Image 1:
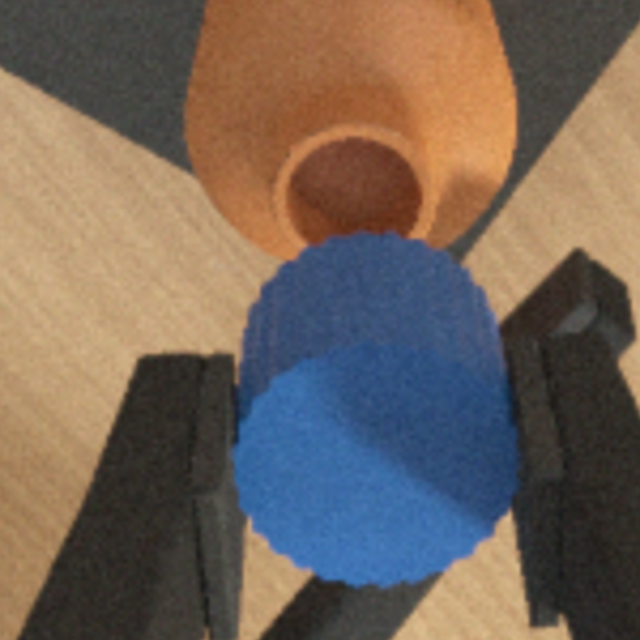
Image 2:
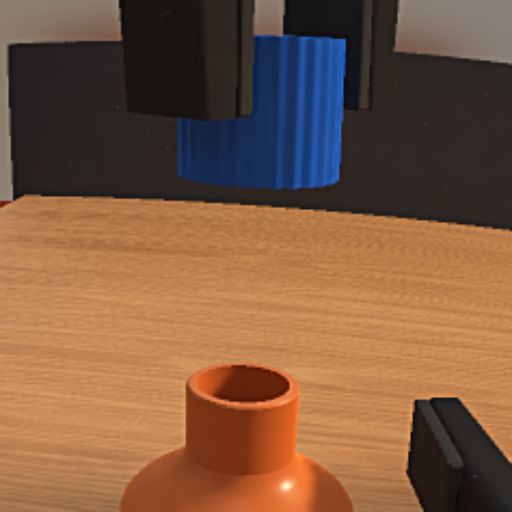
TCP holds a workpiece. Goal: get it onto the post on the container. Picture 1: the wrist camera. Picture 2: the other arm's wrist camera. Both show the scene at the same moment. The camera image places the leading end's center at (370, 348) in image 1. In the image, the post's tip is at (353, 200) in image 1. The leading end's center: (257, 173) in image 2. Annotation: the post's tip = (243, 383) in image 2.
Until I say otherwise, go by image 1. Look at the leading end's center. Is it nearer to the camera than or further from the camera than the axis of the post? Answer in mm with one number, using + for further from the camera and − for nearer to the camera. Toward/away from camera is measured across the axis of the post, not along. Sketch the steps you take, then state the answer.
Image 1: leading end at (370, 348), post at (353, 200)
Image 2: leading end at (257, 173), post at (243, 383)
Let g be the gap along the axis, d the offset away from image 1's camera, and s the offset to the right in image 1
s ≈ 1.0 mm
In image 1 it looks 13.1 mm out along the axis: 0.4 g + 0.92 d - 0.01 s = 13.1
In image 2 it looks 29.5 mm out along the axis: 0.92 g - 0.27 d + 0.29 s = 29.5
Solving: g = 31.9 mm, d = 0.4 mm
=> 0.4
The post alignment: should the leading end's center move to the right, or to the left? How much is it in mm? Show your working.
Leading end at (370, 348), post at (353, 200)
Gap along the axis ≈ 31.9 mm
Pushed straight on, it lands at (363, 202)
Its miss has a component of 9.8 px to the right
Scale that way ≈ 9.59 px/mm
Offset = 9.8 / 9.59 = 1.0 mm
=> 1.0 mm left
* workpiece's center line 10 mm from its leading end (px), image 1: (373, 406)
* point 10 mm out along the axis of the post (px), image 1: (355, 240)
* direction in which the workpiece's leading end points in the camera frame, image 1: [-0.02, -0.52, 0.85]
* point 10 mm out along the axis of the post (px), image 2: (245, 321)
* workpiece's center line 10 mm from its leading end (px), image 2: (259, 103)
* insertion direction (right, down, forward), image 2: [0.00, 0.88, 0.47]
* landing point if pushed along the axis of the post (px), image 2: (249, 381)
